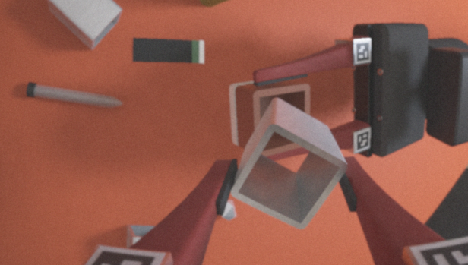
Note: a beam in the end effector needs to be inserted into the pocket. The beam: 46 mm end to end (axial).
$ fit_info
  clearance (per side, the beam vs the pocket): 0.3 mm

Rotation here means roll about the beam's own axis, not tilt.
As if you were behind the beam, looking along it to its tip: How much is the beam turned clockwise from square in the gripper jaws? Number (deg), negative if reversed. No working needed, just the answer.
31
